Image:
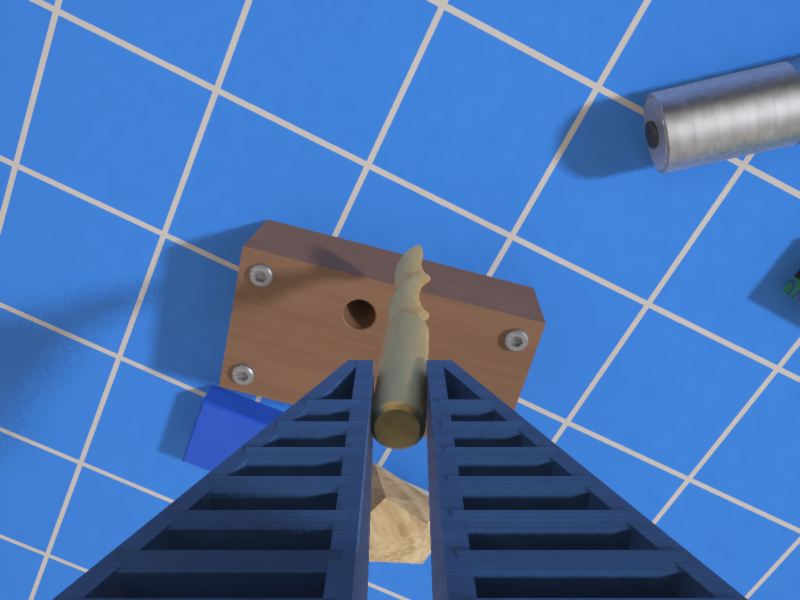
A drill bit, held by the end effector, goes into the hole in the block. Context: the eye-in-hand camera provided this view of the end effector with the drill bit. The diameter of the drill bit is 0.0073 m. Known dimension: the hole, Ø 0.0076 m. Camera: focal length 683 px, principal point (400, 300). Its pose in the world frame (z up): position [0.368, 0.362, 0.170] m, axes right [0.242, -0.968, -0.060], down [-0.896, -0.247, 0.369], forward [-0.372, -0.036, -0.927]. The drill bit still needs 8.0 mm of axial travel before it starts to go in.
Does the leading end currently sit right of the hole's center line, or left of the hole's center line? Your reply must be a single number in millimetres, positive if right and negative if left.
9.3
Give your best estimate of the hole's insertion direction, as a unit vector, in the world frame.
[0.00, 0.00, -1.00]
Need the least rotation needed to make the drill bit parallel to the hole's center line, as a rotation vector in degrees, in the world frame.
[-1, 1, 0]
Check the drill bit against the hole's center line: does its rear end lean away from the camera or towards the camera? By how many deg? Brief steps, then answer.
Leading end at (414, 260)
50 mm back along its center line: (402, 374)
If it were straight, that would be at (400, 368)
The difference has a component of 4.7 px away from the camera
At about 6.11 px/mm, that's 4.7 / 6.11 = 0.8 mm
Its rear end leans asin(0.8 / 50) = 1° that way, so its leading end points towards the camera
Answer: away, 1°
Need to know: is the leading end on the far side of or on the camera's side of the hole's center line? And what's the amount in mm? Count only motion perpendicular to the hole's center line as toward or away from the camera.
camera's side, 18.8 mm
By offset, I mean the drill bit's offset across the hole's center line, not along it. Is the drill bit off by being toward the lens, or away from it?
Toward the lens, 18.8 mm.
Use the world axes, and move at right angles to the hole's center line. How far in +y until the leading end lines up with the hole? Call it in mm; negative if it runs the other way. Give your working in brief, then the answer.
Move right ≈ -9.3 mm, along [0.03, -1.00, 0.00]
Move away from the camera ≈ 18.8 mm, along [-1.00, -0.03, 0.00]
y: -9.3 × -1.0 + 18.8 × -0.03 = 8.7 mm
Answer: 8.7
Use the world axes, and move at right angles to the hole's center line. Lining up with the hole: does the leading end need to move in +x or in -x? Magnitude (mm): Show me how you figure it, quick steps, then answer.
Move right ≈ -9.3 mm, along [0.03, -1.00, 0.00]
Move away from the camera ≈ 18.8 mm, along [-1.00, -0.03, 0.00]
x: -9.3 × 0.03 + 18.8 × -1.0 = -19.1 mm
Answer: -x, 19.1 mm
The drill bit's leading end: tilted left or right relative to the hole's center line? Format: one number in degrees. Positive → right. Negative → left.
-1
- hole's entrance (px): (359, 314)
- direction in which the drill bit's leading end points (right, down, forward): [0.05, -0.39, 0.92]
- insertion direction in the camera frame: [0.06, -0.37, 0.93]
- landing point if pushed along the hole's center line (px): (415, 249)
